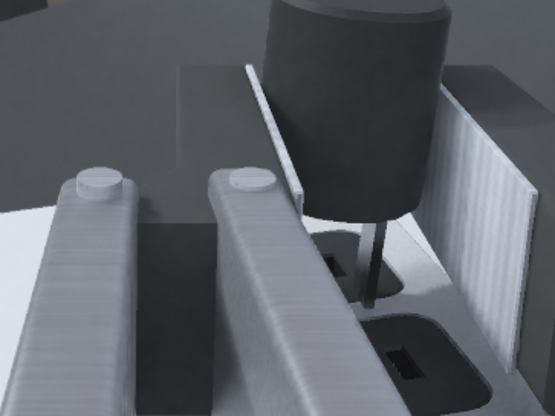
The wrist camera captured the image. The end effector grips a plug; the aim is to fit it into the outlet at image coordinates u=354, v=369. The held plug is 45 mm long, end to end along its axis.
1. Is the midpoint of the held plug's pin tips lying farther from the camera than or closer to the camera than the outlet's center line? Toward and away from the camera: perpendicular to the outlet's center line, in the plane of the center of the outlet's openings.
farther
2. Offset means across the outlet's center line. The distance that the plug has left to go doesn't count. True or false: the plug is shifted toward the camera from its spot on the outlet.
False
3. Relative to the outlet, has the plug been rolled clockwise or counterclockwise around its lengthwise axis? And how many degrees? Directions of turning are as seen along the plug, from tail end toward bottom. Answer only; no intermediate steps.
clockwise, 7°
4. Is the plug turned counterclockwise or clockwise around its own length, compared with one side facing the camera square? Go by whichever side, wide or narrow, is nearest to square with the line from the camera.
counterclockwise
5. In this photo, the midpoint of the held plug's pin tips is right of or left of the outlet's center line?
left
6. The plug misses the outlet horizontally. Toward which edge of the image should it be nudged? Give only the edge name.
right
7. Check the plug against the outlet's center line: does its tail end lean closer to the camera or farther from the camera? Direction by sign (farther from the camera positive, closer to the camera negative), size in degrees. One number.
-1
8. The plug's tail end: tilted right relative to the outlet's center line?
yes
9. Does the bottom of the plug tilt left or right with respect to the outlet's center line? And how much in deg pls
left, 10°
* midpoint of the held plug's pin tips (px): (318, 296)
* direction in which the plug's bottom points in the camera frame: [-0.07, 0.96, 0.28]
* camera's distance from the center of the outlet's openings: 14.6 cm
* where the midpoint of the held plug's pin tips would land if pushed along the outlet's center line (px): (318, 304)
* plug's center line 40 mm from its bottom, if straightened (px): (303, 23)
